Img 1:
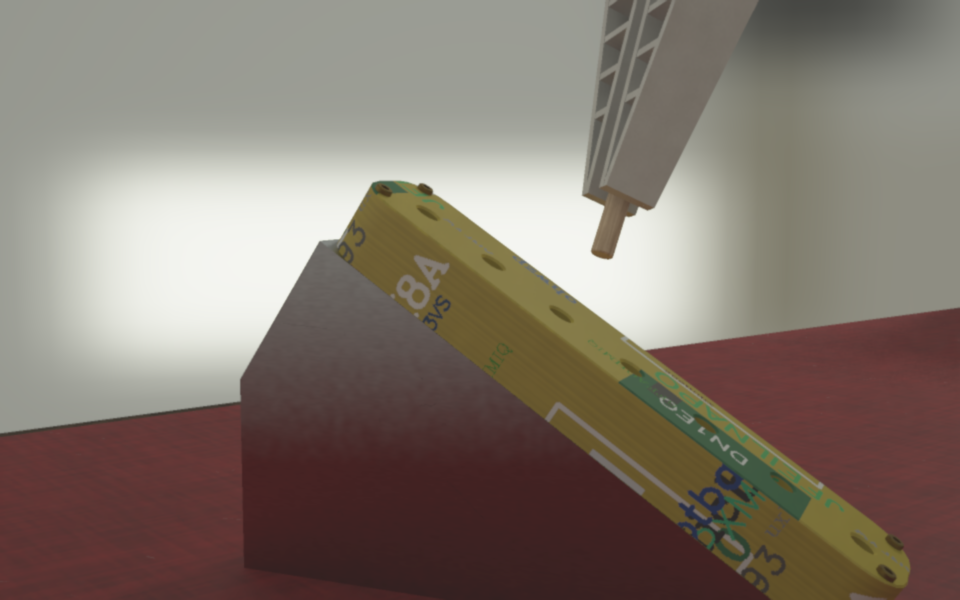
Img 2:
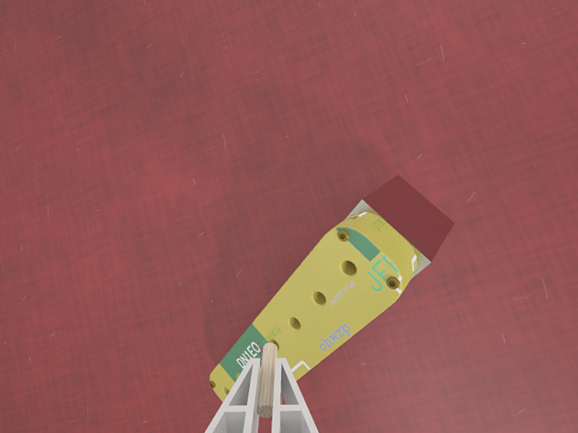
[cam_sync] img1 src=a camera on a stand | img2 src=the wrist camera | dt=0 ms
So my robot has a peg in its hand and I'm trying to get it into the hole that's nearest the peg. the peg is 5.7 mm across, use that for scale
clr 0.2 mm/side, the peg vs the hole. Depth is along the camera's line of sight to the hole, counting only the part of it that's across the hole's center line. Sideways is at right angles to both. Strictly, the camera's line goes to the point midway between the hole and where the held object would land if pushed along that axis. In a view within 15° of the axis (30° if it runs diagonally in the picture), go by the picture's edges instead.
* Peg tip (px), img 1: [601, 255]
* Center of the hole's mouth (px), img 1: [561, 314]
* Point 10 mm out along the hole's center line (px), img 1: [583, 281]
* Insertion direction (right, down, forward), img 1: [-0.51, 0.80, 0.31]
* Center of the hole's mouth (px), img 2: [294, 323]
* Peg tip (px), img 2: [270, 348]
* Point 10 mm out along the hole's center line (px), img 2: [281, 336]
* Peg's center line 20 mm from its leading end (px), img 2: [267, 385]
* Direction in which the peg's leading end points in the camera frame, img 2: [0.00, -0.31, 0.95]
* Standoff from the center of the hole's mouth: 18 mm
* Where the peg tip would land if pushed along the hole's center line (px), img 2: [294, 324]
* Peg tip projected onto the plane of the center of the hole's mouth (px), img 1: [562, 314]
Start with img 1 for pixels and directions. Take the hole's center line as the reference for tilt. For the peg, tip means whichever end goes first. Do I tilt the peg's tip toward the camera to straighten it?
No.
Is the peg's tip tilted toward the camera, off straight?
Yes.
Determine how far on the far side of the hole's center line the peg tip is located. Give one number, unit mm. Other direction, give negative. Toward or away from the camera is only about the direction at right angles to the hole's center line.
0
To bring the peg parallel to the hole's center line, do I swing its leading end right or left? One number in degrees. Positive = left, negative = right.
15.7
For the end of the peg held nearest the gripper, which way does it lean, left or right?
left
